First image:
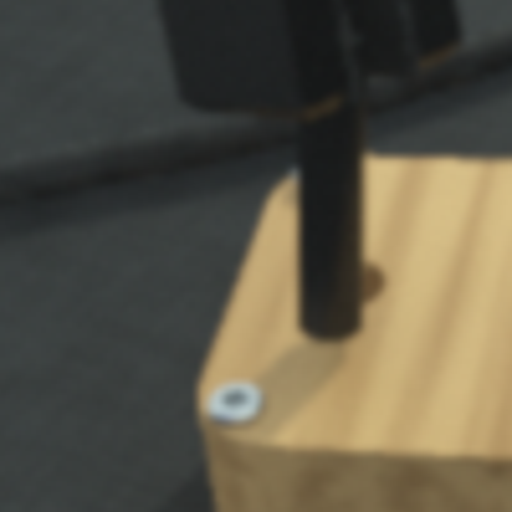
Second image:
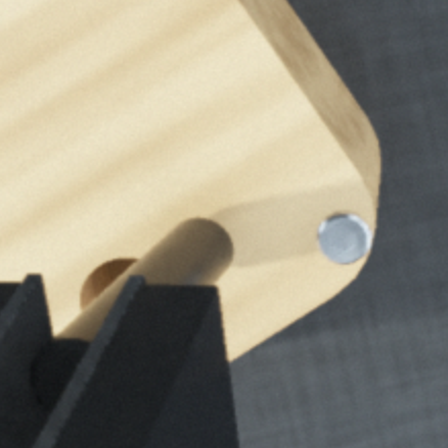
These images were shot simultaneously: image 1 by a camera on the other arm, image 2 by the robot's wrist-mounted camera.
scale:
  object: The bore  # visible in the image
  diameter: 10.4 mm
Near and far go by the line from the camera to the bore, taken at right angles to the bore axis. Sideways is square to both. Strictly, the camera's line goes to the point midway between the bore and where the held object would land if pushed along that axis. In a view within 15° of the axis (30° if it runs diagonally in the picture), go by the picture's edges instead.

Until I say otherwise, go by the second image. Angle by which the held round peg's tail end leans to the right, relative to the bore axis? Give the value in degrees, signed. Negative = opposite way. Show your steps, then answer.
Tip at (201, 248)
10 mm back along its center line: (173, 276)
If it were straight, that would be at (188, 276)
The difference has a component of 13.6 px to the left
At about 9.53 px/mm, that's 13.6 / 9.53 = 1.4 mm
Its tail end leans asin(1.4 / 10) = 8° that way, so its tip points to the right
So: -8
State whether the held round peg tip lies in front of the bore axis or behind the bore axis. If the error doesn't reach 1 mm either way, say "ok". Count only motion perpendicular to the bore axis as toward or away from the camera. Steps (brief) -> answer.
The second image: tip at (201, 248), bore at (126, 300)
The first image: tip at (330, 329), bore at (343, 284)
Let g be the gap along the axis, d the offset away from the second image's camera, and s the offset to the right in the second image
s ≈ 4.8 mm
In the second image it looks -8.5 mm out along the axis: 0.37 g + 0.93 d - 0.03 s = -8.5
In the first image it looks -5.0 mm out along the axis: 0.8 g + 0.57 d - 0.16 s = -5.0
Solving: g = 1.6 mm, d = -9.6 mm
So: In front
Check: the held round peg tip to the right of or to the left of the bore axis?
Right
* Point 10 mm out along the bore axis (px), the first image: (334, 216)
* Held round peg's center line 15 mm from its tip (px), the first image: (331, 215)
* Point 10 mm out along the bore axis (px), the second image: (109, 331)
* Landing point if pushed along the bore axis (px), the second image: (203, 243)
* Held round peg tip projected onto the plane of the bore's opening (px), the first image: (331, 340)
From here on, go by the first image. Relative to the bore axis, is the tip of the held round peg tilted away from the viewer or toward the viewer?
Toward
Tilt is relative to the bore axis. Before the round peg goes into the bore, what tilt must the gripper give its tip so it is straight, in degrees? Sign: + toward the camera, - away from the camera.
-6°
